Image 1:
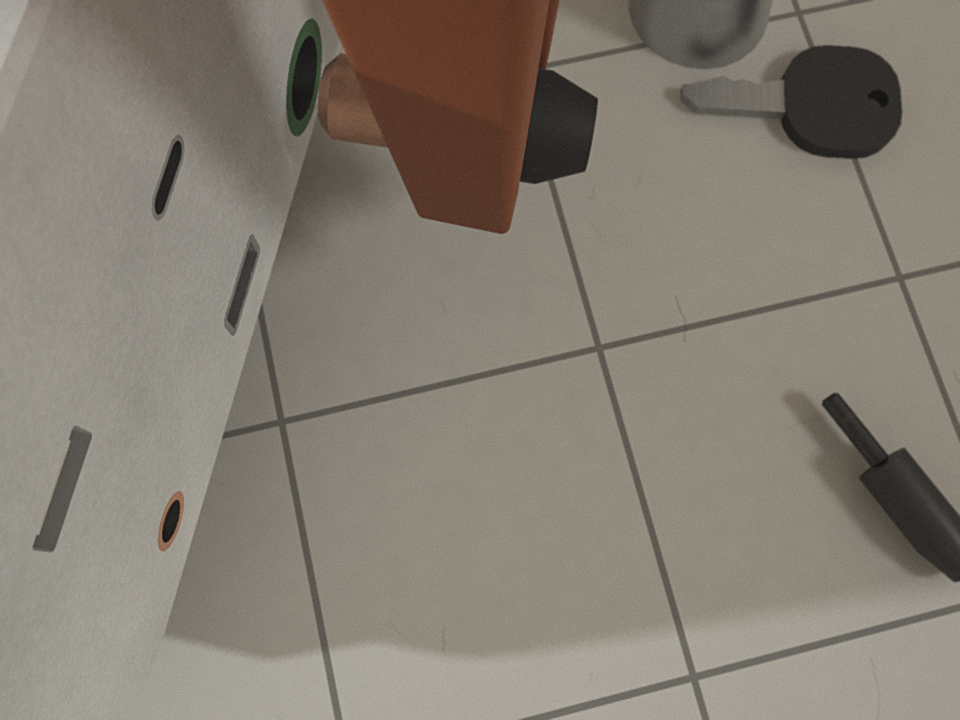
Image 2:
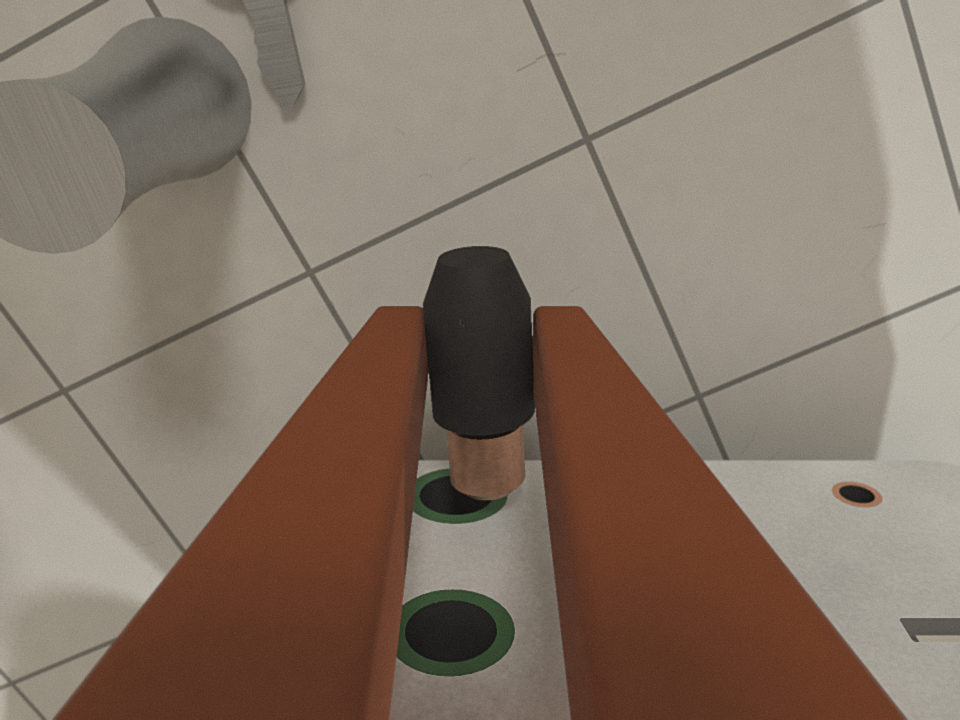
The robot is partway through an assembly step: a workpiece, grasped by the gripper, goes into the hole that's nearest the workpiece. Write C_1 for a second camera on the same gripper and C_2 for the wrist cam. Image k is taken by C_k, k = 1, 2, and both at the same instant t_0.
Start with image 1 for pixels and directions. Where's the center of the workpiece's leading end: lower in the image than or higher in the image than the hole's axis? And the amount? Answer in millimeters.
lower, 1.8 mm
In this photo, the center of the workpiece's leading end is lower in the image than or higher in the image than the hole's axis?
lower
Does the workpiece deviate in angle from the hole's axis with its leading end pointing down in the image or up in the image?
down
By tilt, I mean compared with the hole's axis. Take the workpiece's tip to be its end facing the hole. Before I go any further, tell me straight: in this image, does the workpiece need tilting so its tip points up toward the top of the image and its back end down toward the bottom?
Yes
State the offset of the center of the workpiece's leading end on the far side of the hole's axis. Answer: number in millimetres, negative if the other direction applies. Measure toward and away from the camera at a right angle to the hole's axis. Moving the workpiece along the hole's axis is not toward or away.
-8.1
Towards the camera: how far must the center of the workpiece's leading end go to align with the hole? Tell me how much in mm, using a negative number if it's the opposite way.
-8.1
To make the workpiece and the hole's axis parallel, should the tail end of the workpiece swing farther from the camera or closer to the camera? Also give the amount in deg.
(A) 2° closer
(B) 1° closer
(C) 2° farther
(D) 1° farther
A
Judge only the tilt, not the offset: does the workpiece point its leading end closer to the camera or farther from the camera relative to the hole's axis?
closer
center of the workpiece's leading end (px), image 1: (324,94)
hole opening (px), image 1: (304,78)
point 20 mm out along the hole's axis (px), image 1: (429,103)
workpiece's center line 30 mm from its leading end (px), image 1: (525,125)
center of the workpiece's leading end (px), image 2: (488,486)
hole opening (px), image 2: (456,494)
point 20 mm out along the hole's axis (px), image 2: (455,391)
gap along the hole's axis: 5.6 mm
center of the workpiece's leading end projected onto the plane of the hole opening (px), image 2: (488,514)
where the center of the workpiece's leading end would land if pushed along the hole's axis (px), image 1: (287,87)
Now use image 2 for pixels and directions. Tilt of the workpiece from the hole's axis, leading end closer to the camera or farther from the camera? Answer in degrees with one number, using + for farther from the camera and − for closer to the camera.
0
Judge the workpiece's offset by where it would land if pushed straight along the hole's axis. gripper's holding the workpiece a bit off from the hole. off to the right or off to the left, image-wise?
to the right
